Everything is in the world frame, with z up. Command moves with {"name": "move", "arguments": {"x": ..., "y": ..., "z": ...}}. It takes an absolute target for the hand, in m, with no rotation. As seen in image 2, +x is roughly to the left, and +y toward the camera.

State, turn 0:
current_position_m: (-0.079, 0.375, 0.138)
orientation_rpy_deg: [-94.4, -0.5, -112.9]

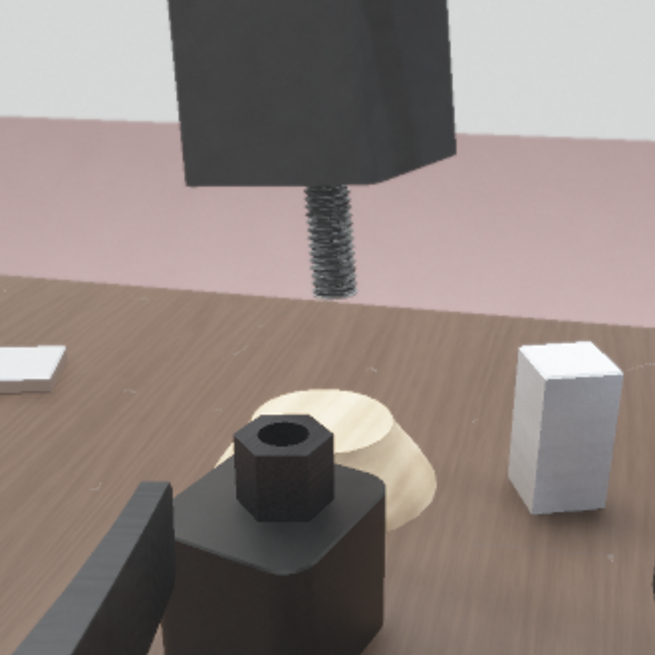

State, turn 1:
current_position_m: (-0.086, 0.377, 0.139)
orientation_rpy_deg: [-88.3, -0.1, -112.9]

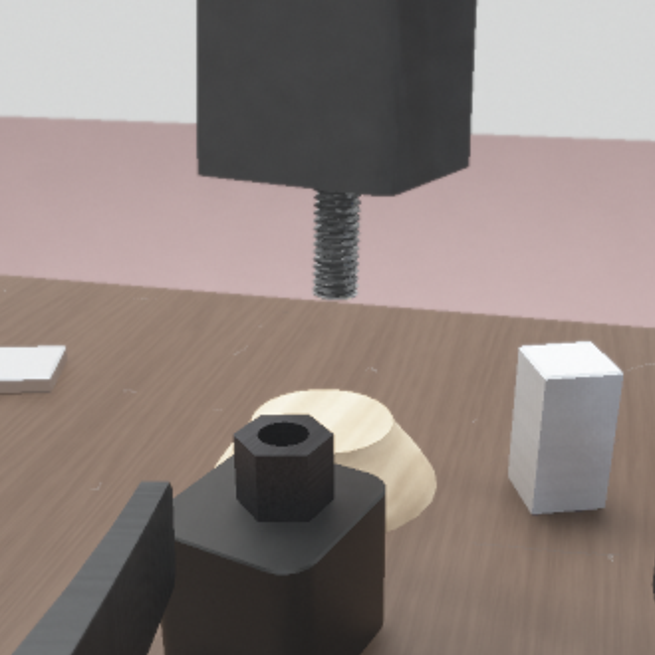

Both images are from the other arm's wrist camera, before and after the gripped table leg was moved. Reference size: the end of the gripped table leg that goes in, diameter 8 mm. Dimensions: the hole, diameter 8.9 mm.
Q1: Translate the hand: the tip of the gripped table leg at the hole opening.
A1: {"name": "move", "arguments": {"x": -0.078, "y": 0.387, "z": 0.117}}

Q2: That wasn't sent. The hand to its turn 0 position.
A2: {"name": "move", "arguments": {"x": -0.079, "y": 0.375, "z": 0.138}}

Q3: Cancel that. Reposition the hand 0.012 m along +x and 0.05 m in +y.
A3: {"name": "move", "arguments": {"x": -0.074, "y": 0.427, "z": 0.139}}
